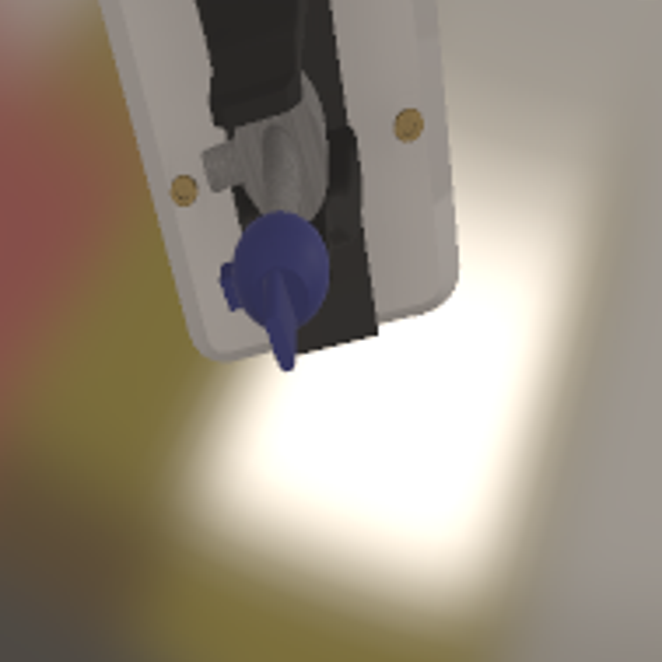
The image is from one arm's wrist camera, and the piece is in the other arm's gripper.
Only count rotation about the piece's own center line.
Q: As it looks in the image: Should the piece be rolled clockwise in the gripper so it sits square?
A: Yes
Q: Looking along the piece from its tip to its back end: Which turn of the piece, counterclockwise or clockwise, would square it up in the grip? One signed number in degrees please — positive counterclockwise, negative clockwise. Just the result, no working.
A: -6
